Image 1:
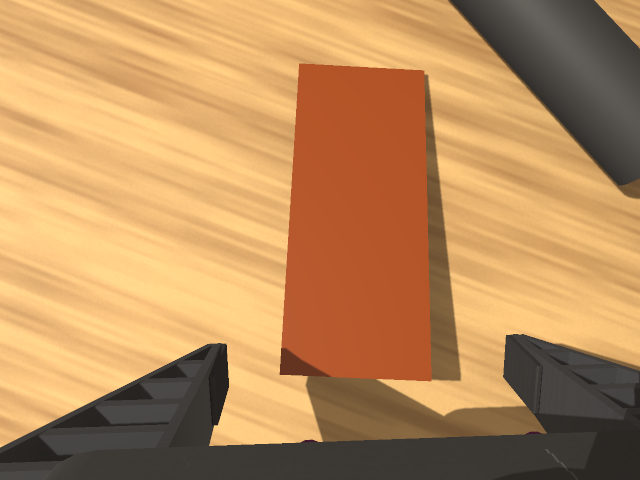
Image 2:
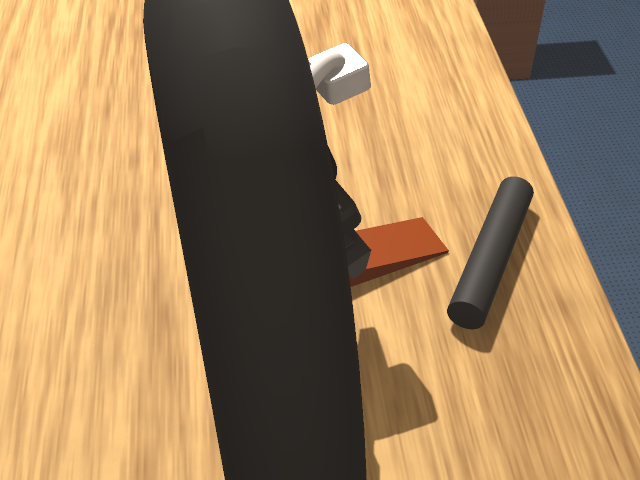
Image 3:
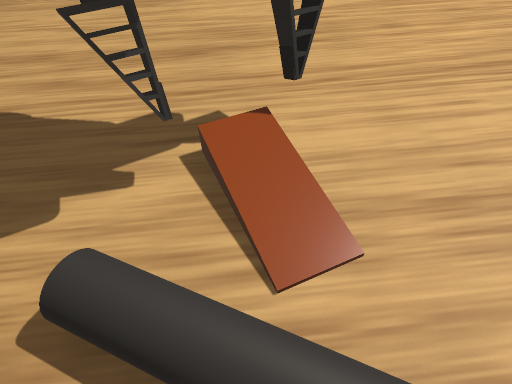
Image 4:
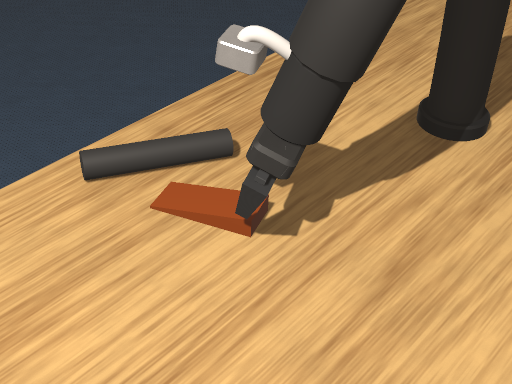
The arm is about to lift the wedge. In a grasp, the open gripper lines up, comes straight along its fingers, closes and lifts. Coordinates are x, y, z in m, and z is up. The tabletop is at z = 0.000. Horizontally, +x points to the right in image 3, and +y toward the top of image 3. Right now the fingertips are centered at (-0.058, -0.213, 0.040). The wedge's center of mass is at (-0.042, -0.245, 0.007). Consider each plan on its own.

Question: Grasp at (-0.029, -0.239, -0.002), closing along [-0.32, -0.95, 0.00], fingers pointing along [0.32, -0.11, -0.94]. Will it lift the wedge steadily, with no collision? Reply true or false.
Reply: false

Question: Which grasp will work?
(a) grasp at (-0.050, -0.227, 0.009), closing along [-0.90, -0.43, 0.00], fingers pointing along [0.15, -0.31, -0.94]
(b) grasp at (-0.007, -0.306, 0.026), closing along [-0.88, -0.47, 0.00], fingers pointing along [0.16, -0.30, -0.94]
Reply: (a)

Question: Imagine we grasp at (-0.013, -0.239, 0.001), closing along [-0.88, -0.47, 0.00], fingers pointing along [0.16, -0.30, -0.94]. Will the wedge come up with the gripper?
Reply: No.
